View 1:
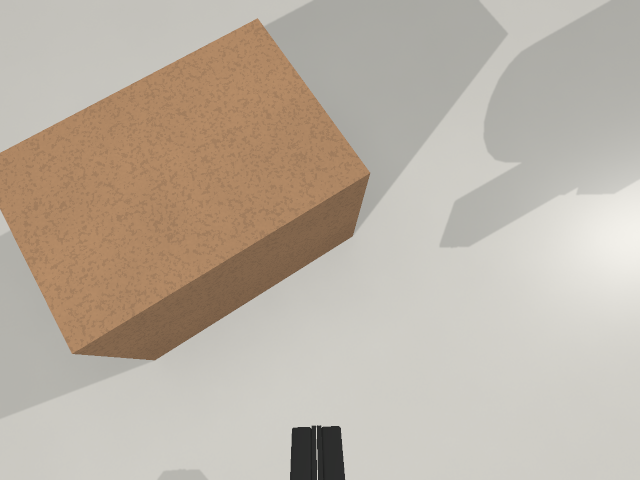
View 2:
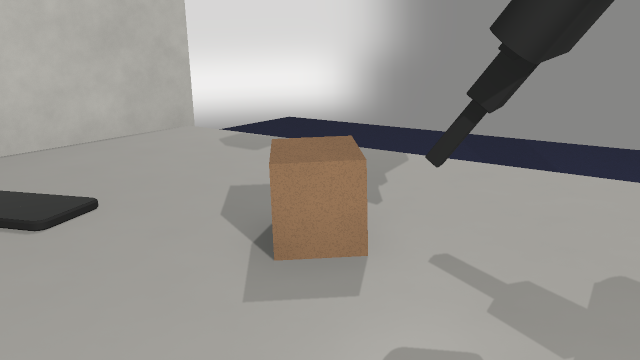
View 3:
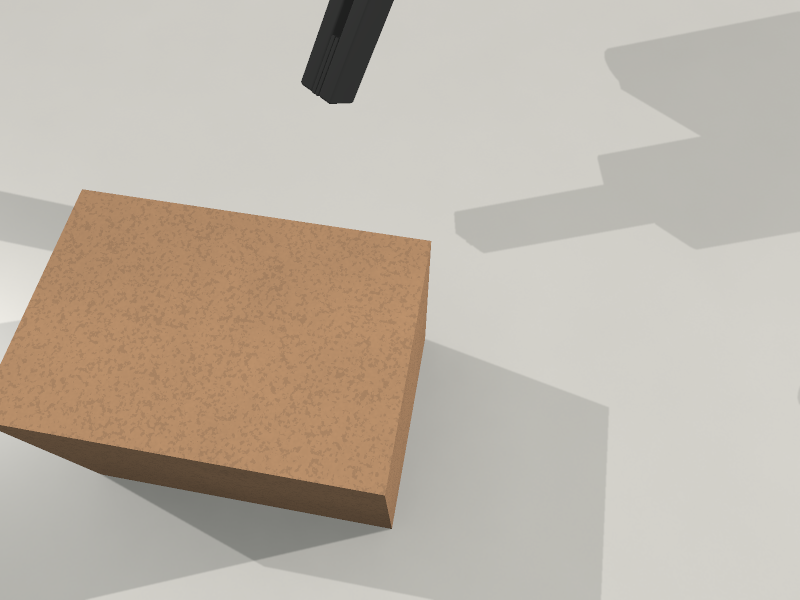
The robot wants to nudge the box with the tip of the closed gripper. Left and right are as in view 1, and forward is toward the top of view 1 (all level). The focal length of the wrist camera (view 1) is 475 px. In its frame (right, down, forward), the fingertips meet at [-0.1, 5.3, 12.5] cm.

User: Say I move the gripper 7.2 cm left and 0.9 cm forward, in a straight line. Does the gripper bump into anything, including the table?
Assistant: No

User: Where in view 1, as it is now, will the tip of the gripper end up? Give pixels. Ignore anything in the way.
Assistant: [44, 404]

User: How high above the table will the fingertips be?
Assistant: 5.3 cm
